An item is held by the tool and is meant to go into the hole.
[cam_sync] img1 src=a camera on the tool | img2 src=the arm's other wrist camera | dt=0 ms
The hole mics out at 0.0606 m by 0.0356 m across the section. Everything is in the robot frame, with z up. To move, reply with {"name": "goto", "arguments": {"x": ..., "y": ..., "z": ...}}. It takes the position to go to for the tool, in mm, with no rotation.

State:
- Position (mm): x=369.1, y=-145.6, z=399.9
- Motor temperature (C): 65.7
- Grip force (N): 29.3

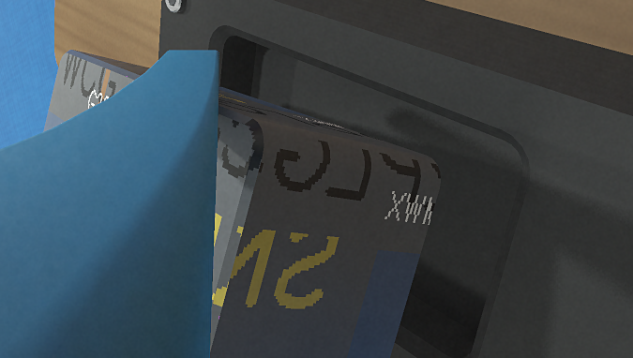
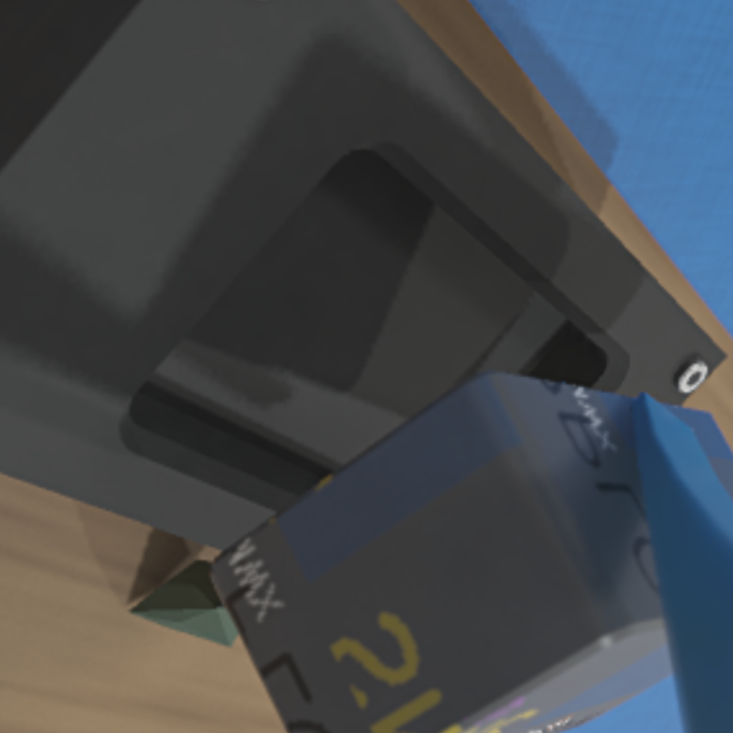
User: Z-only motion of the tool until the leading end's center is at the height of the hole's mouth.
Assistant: {"name": "goto", "arguments": {"x": 369.1, "y": -145.6, "z": 382.9}}

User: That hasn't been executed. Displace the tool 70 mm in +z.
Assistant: {"name": "goto", "arguments": {"x": 369.1, "y": -145.6, "z": 469.9}}
